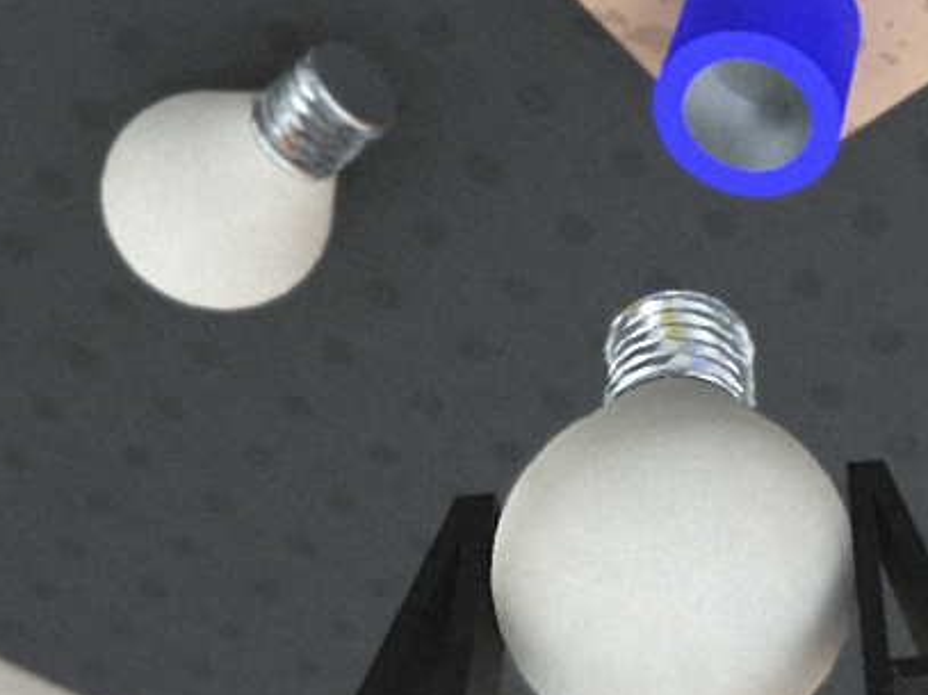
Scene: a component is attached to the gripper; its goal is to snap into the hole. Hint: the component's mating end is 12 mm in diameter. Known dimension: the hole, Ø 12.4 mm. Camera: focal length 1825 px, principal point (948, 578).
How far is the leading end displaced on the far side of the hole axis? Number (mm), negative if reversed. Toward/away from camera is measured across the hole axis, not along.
-0.8
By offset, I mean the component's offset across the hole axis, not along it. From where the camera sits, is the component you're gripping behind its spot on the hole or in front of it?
In front
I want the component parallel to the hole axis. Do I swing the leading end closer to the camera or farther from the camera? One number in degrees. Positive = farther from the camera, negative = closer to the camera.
-5
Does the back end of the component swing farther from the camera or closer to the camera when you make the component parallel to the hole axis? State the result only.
Farther
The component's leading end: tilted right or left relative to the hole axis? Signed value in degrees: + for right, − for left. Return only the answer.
-9
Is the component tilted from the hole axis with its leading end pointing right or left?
Left
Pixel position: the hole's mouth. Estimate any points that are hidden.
(747, 116)
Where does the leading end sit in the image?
(680, 344)
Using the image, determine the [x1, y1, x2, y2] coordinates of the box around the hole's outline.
[683, 58, 812, 171]
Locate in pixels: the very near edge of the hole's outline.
(762, 62)
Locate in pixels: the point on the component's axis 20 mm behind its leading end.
(678, 508)
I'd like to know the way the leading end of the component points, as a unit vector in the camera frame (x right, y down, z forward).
[-0.10, -0.70, 0.71]
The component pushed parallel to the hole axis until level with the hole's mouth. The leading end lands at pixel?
(745, 108)
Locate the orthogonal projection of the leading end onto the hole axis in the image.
(682, 353)
